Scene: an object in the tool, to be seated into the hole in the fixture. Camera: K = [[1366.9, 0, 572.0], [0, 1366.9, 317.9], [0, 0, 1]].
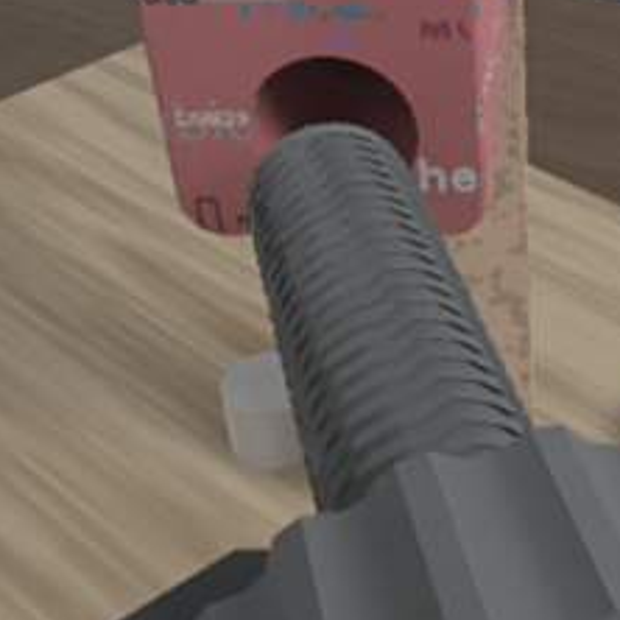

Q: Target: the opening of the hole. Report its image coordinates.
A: (333, 132)

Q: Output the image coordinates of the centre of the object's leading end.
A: (330, 197)

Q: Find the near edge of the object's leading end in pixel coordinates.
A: (345, 127)

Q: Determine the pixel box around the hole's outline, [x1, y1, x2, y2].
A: [248, 56, 418, 202]

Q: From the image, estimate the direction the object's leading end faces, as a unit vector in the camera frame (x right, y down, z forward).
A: [-0.30, -0.50, 0.81]

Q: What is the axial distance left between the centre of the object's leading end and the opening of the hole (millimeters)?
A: 8 mm

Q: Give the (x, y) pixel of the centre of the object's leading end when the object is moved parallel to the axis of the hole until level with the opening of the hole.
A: (339, 162)

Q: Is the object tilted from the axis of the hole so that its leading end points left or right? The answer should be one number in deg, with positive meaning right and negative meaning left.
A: -15

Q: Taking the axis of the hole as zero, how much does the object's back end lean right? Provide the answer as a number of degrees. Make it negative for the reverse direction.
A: 15

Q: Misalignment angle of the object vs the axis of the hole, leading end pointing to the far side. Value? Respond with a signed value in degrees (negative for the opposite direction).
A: 12

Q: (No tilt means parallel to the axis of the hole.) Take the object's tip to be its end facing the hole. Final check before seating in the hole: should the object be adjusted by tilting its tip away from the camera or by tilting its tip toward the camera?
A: It should be adjusted by tilting its tip 12° toward the camera.

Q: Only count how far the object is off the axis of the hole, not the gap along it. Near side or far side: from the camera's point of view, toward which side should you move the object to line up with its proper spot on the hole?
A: Near side

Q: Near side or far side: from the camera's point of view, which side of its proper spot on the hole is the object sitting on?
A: Far side
